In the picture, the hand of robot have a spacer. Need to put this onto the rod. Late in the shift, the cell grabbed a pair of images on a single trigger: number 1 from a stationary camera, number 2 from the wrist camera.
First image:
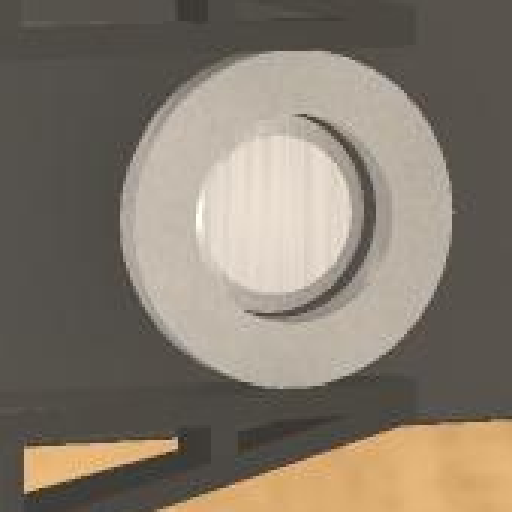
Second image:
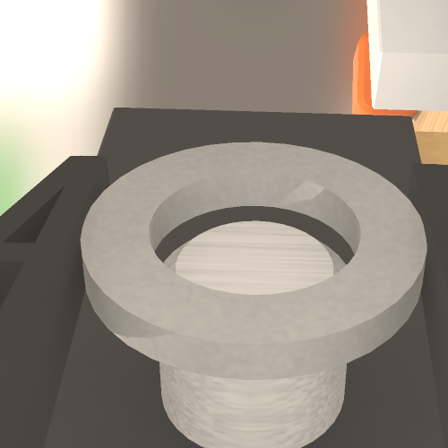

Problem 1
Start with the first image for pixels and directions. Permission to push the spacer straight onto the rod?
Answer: Yes. It's lined up and straight, so slide it straight on.
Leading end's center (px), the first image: (279, 214)
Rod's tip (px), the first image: (277, 214)
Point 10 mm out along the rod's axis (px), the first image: (314, 224)
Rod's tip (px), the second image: (254, 266)
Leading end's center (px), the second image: (254, 263)
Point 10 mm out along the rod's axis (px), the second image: (255, 177)
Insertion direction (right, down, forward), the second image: [-0.03, 0.84, 0.54]
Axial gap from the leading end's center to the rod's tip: 0.3 mm
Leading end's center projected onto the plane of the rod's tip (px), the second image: (254, 265)
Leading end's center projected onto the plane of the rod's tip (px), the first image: (278, 214)
